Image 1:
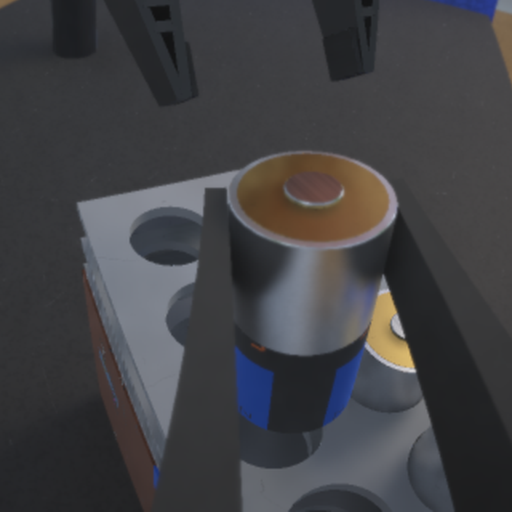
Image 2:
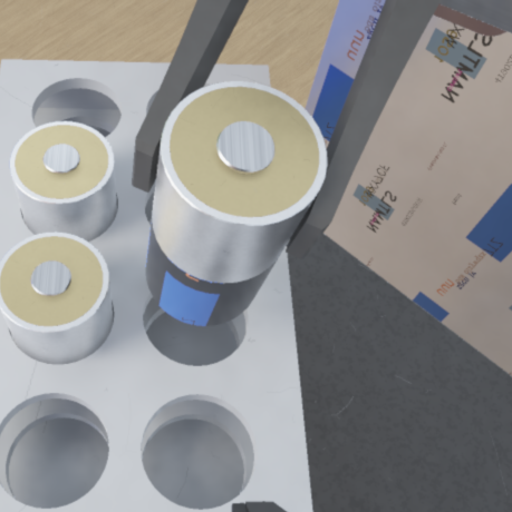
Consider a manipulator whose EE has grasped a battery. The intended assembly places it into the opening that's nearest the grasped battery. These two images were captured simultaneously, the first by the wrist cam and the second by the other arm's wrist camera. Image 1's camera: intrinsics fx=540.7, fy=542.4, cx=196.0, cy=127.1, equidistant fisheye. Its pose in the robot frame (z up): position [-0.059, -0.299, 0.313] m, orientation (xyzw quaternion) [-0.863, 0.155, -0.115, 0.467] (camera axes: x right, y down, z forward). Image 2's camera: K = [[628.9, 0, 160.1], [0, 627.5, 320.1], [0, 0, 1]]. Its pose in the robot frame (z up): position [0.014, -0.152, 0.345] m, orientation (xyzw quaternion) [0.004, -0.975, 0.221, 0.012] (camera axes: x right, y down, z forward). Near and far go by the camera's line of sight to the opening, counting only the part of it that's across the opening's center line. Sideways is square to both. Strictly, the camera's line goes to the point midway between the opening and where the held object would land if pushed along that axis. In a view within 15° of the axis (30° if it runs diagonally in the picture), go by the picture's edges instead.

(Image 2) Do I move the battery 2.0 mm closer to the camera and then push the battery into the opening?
Not yet. Tilt the battery's back end 4 degrees left and 6 degrees farther from the camera, pivoting on its tip. Then make that move, and push it straight in.
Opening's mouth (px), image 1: (271, 418)
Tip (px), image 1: (290, 382)
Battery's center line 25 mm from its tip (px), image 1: (298, 319)
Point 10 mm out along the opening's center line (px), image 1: (277, 403)
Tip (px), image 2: (202, 272)
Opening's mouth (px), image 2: (195, 316)
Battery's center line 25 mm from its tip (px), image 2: (216, 232)
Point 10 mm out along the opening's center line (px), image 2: (198, 302)
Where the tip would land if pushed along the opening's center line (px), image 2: (195, 311)
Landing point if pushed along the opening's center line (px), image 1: (274, 423)
